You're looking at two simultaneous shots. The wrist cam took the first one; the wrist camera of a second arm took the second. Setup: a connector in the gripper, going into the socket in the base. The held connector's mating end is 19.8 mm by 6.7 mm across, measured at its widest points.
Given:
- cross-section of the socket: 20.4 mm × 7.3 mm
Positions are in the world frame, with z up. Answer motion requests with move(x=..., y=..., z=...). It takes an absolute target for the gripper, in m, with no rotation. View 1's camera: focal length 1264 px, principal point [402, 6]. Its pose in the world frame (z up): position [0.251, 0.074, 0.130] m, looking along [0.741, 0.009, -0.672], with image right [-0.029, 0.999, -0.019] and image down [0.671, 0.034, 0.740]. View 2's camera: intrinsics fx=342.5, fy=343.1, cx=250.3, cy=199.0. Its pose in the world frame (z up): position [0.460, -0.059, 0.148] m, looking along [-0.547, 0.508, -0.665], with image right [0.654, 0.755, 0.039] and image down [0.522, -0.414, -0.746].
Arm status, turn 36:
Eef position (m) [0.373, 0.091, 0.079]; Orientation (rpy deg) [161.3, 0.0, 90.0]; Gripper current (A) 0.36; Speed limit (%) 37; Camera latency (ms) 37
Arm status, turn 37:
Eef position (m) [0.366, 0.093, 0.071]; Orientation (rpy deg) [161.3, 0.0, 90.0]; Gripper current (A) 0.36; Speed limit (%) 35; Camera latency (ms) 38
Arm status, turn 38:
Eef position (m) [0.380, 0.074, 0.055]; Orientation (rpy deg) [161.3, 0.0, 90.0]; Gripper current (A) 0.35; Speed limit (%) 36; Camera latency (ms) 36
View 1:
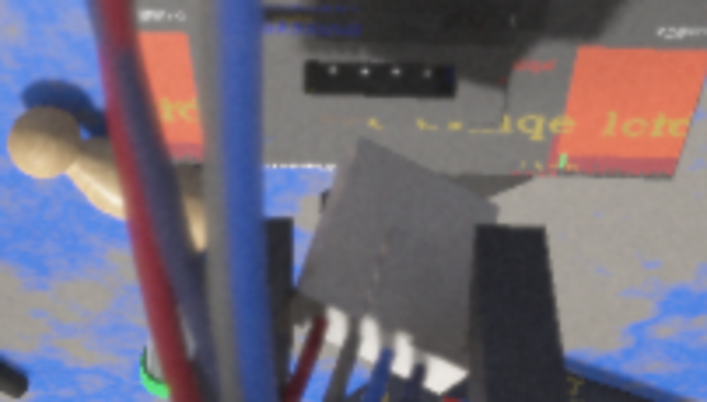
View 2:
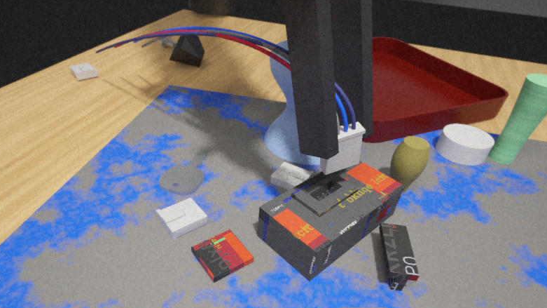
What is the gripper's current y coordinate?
0.074
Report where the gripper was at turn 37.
[0.366, 0.093, 0.071]
